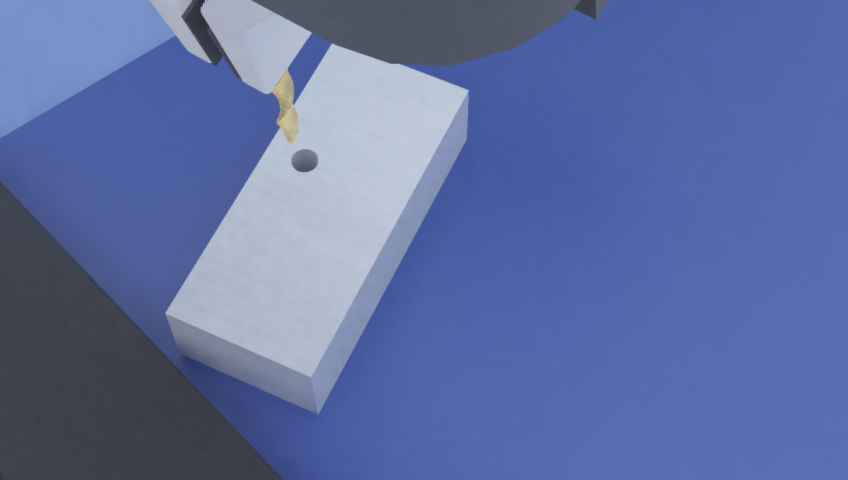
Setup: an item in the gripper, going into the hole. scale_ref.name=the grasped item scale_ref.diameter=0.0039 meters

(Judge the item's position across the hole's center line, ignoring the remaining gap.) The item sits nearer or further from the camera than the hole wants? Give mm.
Nearer, 2 mm.
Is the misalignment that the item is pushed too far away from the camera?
No
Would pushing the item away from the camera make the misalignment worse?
No
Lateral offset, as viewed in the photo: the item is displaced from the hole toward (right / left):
Left
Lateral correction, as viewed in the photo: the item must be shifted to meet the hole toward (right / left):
Right
